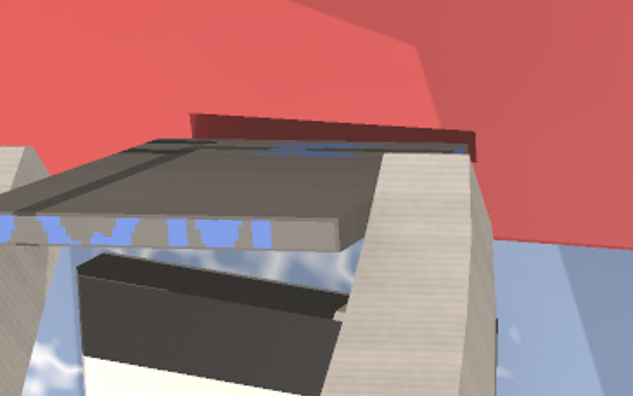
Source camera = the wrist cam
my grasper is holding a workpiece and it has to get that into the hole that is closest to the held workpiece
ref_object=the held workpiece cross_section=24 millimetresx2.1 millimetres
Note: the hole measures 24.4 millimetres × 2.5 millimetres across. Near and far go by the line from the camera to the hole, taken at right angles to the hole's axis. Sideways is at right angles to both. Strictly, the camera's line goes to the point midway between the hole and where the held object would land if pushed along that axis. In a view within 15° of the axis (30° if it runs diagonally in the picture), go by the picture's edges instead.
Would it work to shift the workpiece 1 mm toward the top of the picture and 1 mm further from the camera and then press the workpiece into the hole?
No. Swing the workpiece's tail end 10° further from the camera, pivoting on its leading end. Then make that move, and slide it straight in.
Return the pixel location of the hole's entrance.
[331, 137]
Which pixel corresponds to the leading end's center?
[314, 154]
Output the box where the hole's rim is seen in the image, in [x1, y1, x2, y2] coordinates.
[189, 112, 477, 163]
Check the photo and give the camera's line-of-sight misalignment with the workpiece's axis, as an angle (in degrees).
20°
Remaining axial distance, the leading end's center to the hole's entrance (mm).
5 mm
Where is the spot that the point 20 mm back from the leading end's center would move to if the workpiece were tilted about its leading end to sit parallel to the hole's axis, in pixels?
[176, 224]
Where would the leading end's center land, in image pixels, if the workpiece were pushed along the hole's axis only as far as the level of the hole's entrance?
[345, 138]
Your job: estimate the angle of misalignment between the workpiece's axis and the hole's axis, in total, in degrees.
10°
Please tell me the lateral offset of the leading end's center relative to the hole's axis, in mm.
1 mm
